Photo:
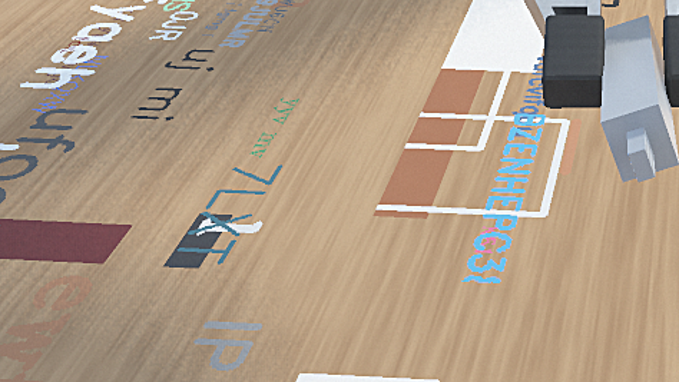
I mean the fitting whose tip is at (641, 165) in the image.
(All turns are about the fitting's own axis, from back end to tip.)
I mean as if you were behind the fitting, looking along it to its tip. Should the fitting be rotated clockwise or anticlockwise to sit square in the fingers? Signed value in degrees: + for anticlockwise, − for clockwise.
18

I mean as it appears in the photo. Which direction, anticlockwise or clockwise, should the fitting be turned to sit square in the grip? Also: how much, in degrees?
18° clockwise

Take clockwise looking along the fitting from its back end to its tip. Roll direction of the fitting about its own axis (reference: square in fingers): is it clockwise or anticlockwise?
clockwise

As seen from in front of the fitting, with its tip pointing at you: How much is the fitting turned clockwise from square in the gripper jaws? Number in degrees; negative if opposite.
-18
